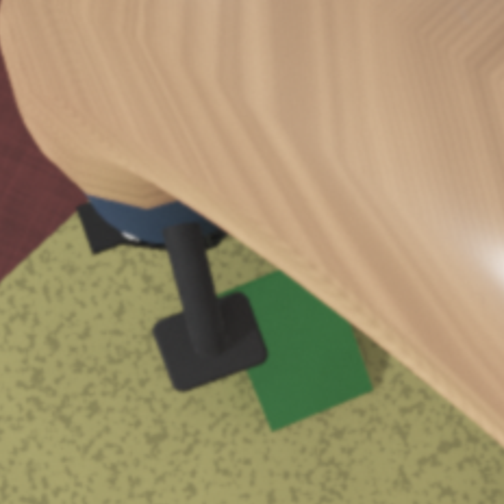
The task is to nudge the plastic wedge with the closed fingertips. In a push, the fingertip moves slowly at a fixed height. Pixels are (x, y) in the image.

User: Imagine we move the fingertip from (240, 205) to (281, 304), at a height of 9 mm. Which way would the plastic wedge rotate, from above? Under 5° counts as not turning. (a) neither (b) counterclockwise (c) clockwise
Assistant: a
